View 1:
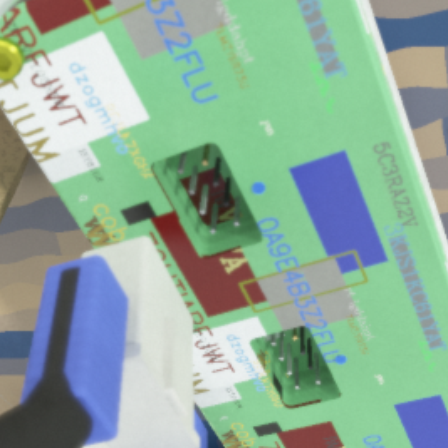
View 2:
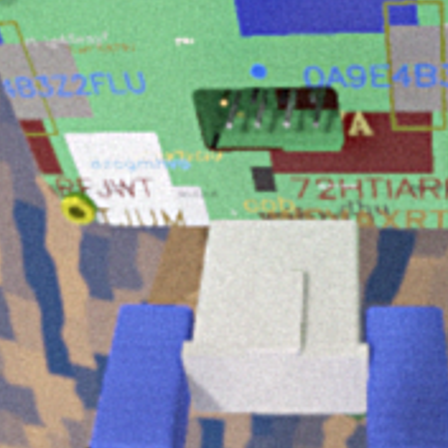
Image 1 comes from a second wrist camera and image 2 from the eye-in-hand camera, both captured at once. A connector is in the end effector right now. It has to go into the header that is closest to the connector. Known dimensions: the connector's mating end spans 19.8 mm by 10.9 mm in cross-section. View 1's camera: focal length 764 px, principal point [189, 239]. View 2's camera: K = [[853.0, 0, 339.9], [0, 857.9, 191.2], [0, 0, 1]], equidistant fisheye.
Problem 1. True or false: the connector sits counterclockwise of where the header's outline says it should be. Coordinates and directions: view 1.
False.
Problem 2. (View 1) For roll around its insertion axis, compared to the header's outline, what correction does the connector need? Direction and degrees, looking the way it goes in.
Counterclockwise 5°
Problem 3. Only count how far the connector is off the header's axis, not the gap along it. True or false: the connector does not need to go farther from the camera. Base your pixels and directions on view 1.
True
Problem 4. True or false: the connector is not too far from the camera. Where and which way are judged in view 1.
False
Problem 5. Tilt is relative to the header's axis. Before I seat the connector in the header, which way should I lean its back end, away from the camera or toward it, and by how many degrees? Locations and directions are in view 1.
Toward the camera, by 3 degrees.
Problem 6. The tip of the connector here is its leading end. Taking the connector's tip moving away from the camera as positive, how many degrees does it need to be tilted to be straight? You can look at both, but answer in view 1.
3°
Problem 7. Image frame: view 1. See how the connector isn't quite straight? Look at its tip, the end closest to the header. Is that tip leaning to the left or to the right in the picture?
Left
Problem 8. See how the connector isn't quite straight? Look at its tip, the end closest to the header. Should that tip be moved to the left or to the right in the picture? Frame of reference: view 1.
Right
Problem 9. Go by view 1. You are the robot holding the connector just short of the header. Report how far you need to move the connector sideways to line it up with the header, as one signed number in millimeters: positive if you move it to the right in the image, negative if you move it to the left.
+8.4 mm
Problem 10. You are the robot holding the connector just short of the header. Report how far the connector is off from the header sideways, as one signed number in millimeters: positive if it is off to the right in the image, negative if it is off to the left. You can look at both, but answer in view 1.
-8.4 mm
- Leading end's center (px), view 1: [139, 288]
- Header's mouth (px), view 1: [208, 203]
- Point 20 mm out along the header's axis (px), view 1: [198, 285]
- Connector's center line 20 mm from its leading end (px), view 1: [132, 395]
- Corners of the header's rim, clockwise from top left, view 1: [147, 164], [215, 140], [265, 240], [201, 260]
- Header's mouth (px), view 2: [268, 120]
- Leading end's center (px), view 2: [285, 247]
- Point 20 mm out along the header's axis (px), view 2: [242, 225]
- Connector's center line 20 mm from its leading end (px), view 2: [278, 365]
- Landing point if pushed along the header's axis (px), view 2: [297, 181]
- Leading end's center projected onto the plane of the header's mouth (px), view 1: [150, 237]
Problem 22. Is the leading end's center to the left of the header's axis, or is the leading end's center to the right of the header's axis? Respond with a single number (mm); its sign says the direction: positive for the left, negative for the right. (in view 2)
-6.0
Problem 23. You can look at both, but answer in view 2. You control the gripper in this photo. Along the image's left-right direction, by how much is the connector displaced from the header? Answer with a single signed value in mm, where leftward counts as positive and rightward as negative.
-6.0 mm
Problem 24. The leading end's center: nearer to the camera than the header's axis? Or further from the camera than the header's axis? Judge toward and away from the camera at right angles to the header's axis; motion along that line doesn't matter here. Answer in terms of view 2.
Further
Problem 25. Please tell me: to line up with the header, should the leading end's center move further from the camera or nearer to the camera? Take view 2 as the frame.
Nearer
